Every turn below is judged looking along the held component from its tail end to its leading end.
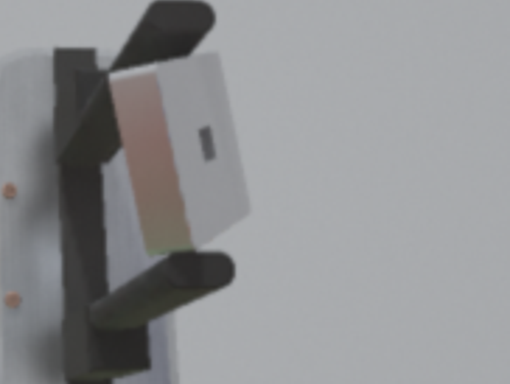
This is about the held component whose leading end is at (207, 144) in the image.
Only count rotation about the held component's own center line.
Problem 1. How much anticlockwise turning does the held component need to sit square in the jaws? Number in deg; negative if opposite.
+20
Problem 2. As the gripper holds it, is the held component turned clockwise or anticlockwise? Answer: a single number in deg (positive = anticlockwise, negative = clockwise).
-20
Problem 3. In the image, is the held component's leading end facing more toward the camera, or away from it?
toward
